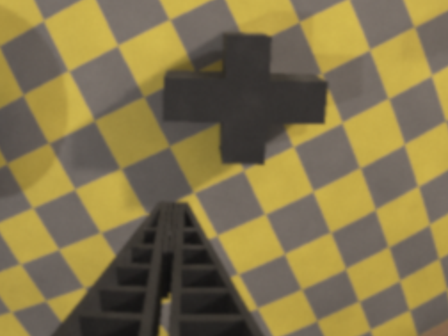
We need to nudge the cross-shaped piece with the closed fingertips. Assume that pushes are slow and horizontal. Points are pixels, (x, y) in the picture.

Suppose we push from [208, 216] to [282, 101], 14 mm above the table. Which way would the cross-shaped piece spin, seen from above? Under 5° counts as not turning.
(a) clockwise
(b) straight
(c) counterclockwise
c
